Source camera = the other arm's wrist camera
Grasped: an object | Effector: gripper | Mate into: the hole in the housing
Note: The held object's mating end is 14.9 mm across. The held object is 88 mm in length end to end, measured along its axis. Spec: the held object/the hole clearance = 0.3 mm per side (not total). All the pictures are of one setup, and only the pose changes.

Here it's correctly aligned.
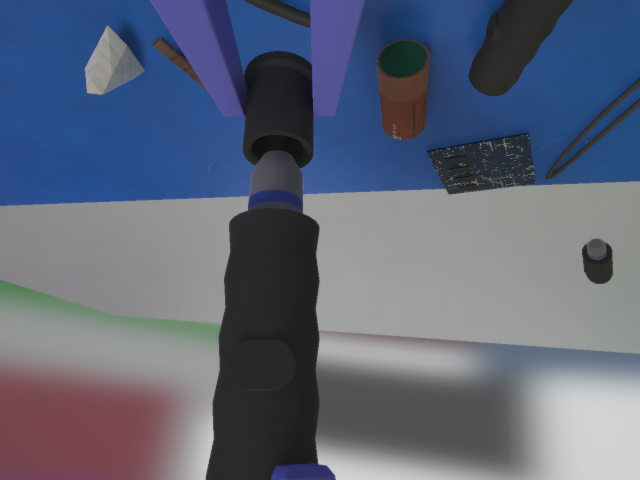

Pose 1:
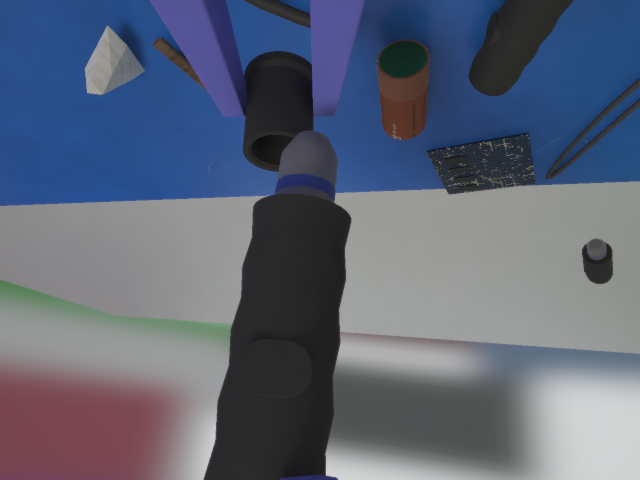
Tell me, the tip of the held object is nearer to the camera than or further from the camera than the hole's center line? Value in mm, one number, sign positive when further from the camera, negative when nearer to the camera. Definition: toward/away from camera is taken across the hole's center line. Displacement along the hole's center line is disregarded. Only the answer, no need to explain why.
-11.8
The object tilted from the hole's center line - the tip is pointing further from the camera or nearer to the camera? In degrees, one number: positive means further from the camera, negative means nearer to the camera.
-3
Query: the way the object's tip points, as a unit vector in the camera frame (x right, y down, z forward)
[0.11, -0.93, 0.36]

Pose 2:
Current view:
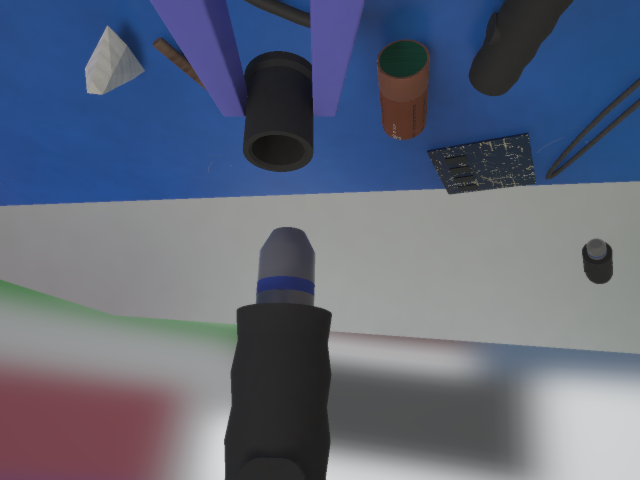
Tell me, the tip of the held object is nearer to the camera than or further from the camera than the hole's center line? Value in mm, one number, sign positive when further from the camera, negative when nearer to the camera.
2.0
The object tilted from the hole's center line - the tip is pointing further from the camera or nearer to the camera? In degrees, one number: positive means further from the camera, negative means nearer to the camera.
-2
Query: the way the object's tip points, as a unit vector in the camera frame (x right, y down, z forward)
[0.02, -0.93, 0.37]

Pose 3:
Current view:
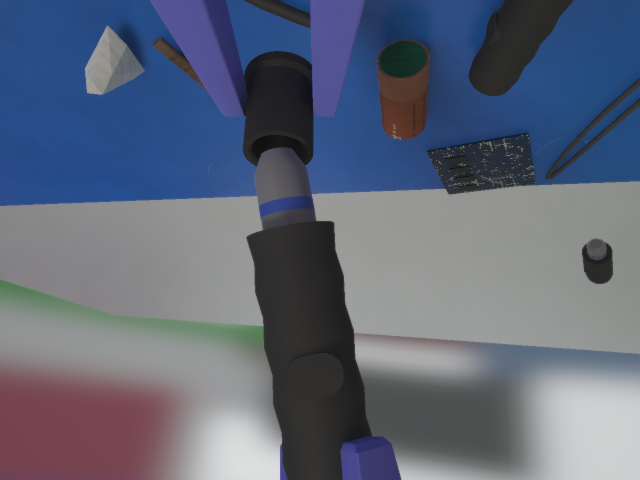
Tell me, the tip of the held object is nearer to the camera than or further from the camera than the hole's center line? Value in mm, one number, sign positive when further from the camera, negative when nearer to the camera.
-4.7
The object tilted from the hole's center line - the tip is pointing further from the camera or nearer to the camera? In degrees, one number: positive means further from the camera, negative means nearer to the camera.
-16
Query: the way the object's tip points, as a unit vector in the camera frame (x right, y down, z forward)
[-0.18, -0.98, 0.10]

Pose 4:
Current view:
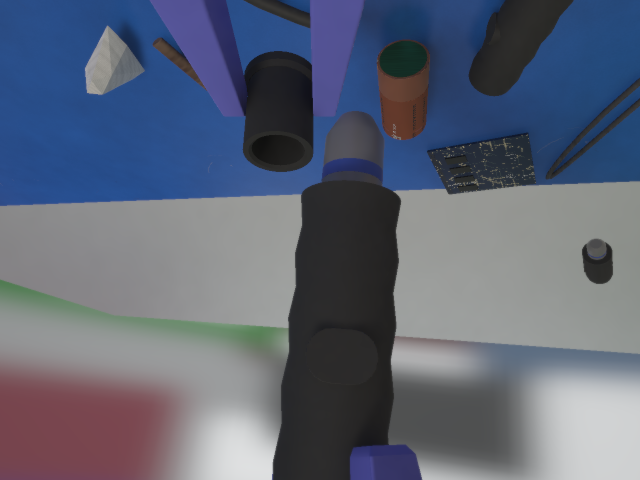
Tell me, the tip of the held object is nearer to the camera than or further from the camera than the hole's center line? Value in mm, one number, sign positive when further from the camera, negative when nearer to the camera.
-15.6
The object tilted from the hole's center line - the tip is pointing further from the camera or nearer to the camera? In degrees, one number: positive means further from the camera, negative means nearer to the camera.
-7
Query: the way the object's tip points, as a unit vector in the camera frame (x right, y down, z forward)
[0.09, -0.96, 0.28]
